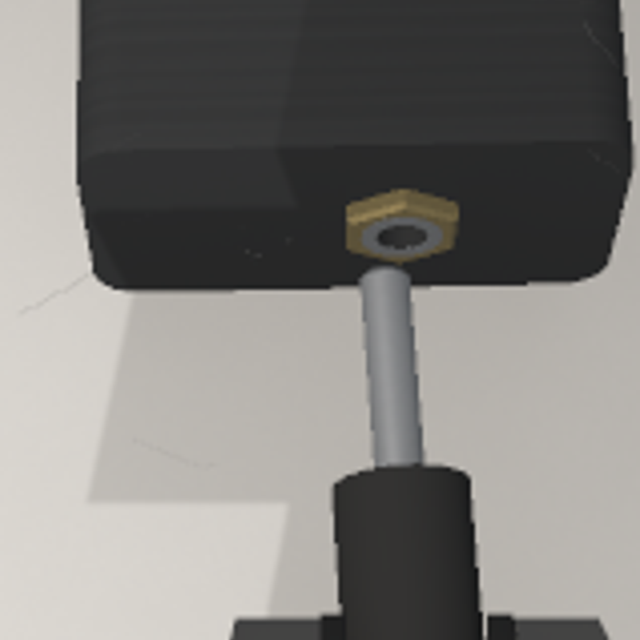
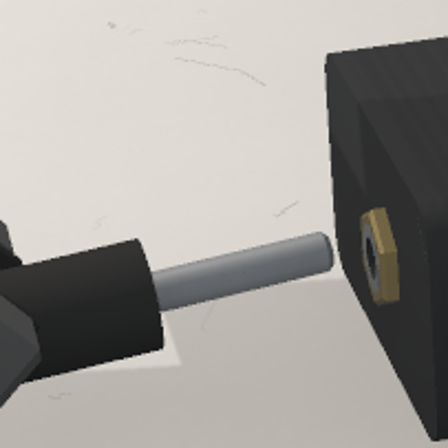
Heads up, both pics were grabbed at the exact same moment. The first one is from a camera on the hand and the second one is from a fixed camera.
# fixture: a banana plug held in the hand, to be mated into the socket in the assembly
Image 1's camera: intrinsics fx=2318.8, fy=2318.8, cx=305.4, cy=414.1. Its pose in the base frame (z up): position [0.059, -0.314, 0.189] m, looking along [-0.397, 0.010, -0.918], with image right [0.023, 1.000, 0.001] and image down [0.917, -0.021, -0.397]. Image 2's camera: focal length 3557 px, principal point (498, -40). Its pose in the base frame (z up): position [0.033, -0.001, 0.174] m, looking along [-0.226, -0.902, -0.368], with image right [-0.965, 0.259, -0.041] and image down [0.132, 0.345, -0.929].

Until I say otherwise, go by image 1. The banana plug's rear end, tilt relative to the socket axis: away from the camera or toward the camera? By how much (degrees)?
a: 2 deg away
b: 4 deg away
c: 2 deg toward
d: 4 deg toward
b
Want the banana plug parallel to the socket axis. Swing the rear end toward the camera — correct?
yes
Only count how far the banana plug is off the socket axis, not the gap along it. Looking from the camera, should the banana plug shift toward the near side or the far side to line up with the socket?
Far side
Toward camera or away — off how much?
0.9 mm toward the camera.
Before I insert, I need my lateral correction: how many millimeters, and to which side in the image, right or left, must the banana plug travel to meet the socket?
1.5 mm, right
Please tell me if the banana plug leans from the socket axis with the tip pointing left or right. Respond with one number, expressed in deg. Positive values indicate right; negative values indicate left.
-2
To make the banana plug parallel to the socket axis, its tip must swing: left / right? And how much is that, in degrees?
2 deg right
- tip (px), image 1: (384, 272)
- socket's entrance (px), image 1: (401, 236)
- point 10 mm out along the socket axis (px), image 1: (406, 347)
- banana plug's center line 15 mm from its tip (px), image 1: (398, 449)
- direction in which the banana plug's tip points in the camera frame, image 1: [-0.06, -0.94, 0.33]
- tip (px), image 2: (330, 250)
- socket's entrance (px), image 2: (371, 258)
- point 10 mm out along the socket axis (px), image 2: (269, 274)
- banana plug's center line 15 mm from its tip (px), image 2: (180, 286)
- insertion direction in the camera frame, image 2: [0.97, -0.13, 0.23]
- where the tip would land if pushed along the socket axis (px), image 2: (367, 244)
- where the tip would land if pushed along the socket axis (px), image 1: (382, 232)
